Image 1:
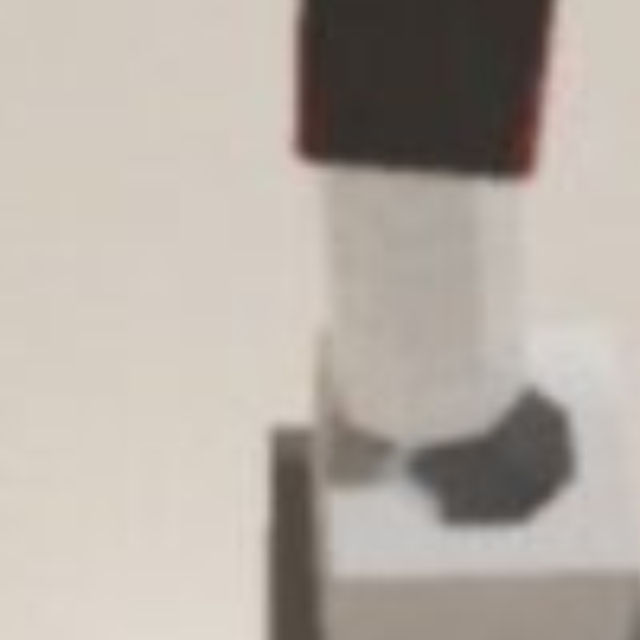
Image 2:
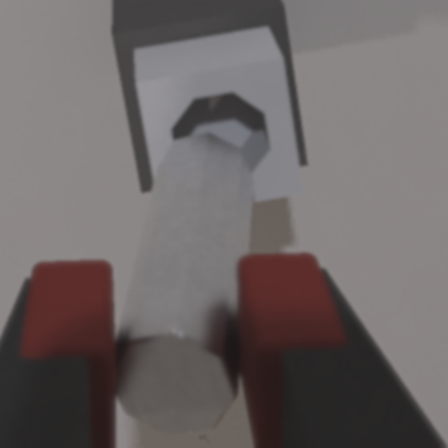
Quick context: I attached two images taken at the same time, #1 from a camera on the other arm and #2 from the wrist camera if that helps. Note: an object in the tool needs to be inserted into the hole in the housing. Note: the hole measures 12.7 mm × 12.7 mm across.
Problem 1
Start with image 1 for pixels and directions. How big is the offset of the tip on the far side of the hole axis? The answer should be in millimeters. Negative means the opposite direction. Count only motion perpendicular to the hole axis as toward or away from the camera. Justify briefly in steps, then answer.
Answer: Image 1: tip at (428, 383), hole at (476, 446)
Image 2: tip at (205, 173), hole at (220, 139)
Let g be the gap along the axis, d the offset away from image 1's camera, and s the offset to the right in image 1
s ≈ -3.5 mm
In image 1 it looks 3.7 mm out along the axis: 0.6 g + 0.8 d + 0.01 s = 3.7
In image 2 it looks -3.1 mm across the axis (right is positive): -0.97 d + 0.23 s = -3.1
Solving: g = 3.1 mm, d = 2.4 mm
So: 2.4
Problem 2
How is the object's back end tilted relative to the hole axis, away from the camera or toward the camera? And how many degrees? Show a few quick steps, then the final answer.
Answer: If it were straight, the object would be seen about 38° from end-on
It's seen about 48° from end-on
Its back end leans 48 - 38 = 10° away from the camera, so its tip points toward the camera
So: away, 10 degrees
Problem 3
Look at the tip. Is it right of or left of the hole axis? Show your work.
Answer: Tip at (428, 383), hole at (476, 446)
Gap along the axis ≈ 3.1 mm
Pushed straight in, it lands at (426, 412)
Its miss has a component of 53.7 px left
Scale that way ≈ 15.35 px/mm
Offset = 53.7 / 15.35 = 3.5 mm
So: left
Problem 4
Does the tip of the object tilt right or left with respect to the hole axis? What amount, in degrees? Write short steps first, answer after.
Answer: Tip at (428, 383)
10 mm back along its center line: (421, 264)
If it were straight, that would be at (438, 284)
The difference has a component of 18.5 px left
At about 16.13 px/mm, that's 18.5 / 16.13 = 1.1 mm
Its back end leans asin(1.1 / 10) = 6° that way, so its tip points right
So: right, 6 degrees
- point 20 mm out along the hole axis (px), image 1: (500, 246)
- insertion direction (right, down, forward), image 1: [0.02, 0.61, 0.80]
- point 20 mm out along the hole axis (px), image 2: (237, 207)
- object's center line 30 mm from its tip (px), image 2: (182, 322)
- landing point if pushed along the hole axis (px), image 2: (203, 163)
